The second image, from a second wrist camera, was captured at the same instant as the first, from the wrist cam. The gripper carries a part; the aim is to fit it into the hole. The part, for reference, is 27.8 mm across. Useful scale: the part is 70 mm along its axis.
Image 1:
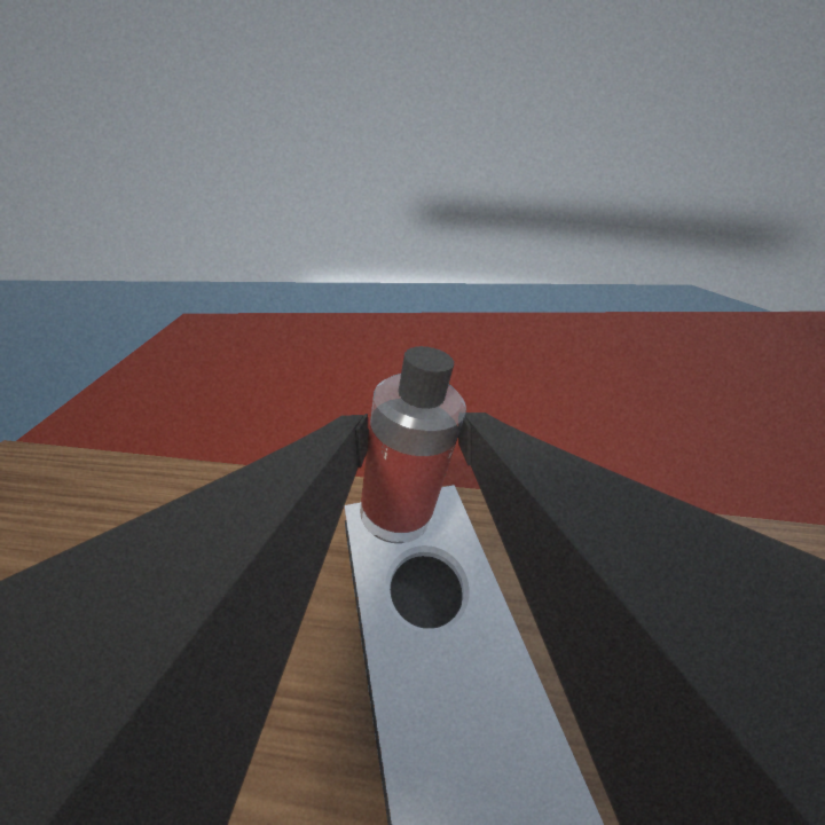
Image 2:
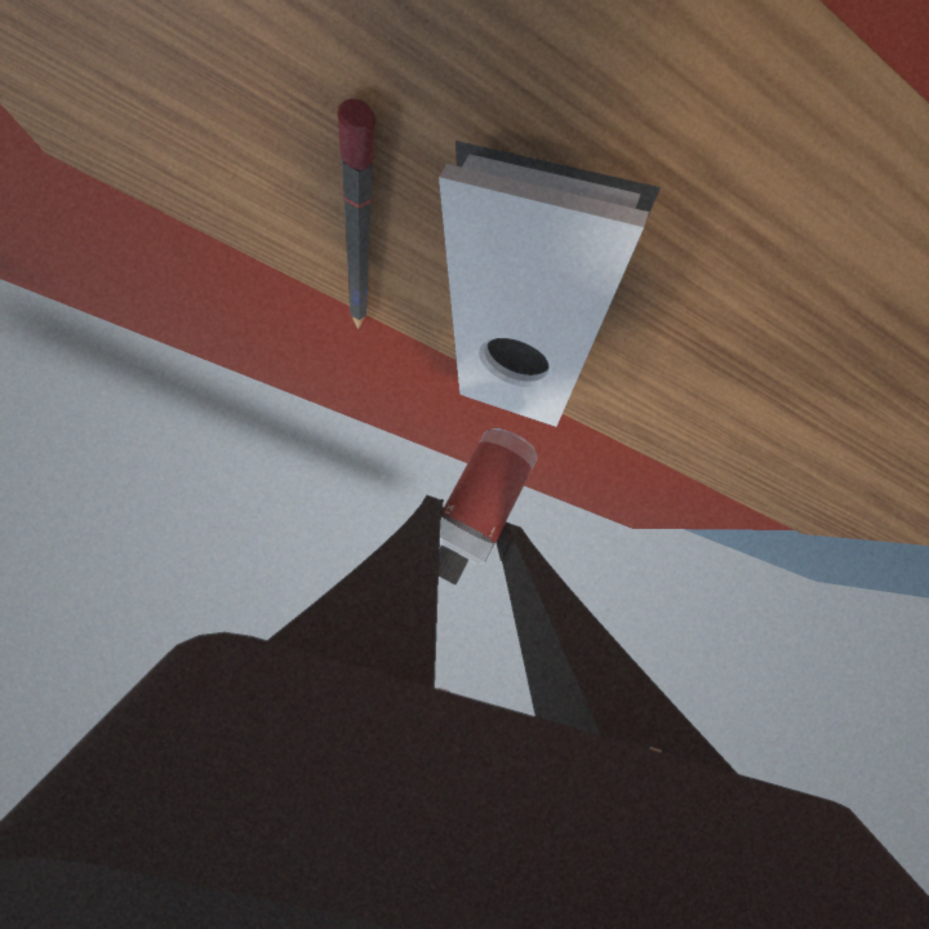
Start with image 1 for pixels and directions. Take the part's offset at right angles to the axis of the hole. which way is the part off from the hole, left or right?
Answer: left
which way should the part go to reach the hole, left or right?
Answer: right
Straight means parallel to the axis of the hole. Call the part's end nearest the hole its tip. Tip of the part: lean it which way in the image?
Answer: Right
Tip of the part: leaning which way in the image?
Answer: Left
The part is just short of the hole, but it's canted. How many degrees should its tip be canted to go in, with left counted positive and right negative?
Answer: -5°
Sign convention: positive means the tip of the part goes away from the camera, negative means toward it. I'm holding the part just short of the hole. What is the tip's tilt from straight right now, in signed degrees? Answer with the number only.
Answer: -4
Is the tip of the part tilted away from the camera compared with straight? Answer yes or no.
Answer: no
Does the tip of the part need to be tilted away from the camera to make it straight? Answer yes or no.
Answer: yes
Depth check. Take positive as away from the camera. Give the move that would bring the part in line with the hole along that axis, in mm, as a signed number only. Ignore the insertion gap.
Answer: -12.3
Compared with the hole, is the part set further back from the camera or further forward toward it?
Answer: Further back
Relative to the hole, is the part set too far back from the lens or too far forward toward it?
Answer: Too far back from the lens, 12.3 mm.
